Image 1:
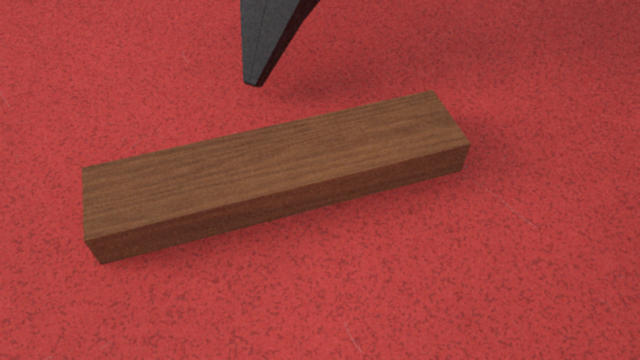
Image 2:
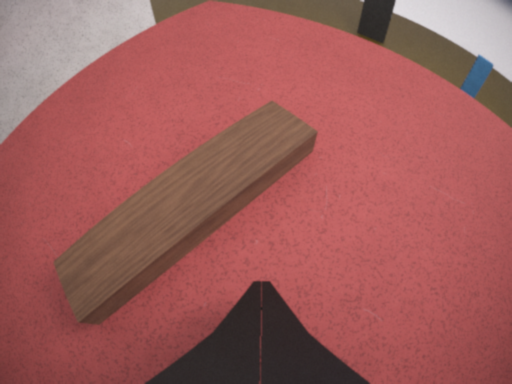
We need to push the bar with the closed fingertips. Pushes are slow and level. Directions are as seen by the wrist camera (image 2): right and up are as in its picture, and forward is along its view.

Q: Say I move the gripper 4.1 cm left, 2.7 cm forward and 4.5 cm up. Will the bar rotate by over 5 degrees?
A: Yes

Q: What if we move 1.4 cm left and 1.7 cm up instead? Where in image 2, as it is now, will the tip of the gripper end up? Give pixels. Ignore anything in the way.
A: [230, 254]
